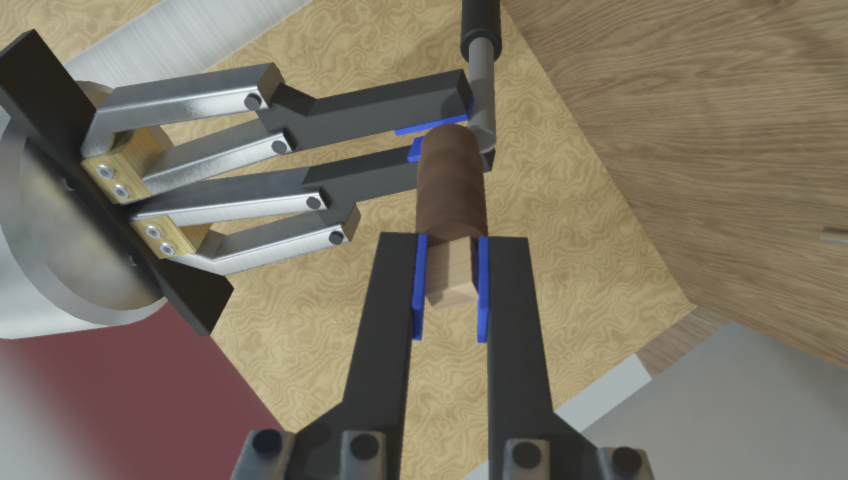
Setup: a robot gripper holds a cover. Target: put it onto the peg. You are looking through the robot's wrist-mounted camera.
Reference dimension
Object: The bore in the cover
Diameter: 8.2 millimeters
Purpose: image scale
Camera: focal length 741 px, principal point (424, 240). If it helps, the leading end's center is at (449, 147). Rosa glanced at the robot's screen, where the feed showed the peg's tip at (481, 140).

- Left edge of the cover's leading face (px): (421, 147)
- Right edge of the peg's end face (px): (496, 141)
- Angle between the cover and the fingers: 2.4°
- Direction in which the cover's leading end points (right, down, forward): [0.01, -0.65, 0.76]
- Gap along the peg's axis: 2.3 mm
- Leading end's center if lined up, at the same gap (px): (481, 145)
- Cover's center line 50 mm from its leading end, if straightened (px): (442, 282)
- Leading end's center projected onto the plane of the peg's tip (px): (450, 142)
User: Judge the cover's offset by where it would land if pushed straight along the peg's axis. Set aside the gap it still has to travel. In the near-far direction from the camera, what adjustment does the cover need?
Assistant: Move it nearer the camera.
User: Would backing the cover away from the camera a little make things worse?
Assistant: Yes
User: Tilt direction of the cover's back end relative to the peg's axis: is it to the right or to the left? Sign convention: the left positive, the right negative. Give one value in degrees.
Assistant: -2.4
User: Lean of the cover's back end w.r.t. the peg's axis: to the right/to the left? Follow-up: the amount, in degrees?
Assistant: Right, 2.4°
